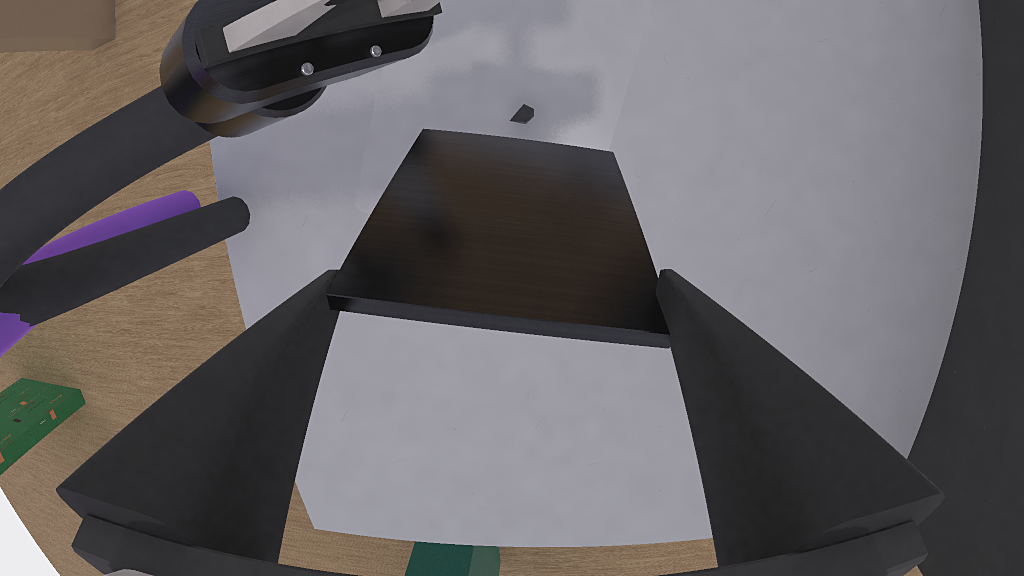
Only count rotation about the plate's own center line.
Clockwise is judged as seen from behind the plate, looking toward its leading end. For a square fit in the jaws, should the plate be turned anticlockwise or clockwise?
Anticlockwise

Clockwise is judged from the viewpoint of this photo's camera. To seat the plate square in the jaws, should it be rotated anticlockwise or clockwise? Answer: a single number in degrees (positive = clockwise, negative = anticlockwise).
-6

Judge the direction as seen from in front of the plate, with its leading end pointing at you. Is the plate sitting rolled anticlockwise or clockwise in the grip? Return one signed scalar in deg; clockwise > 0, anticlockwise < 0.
-6

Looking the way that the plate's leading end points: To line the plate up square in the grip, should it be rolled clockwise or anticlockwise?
Anticlockwise
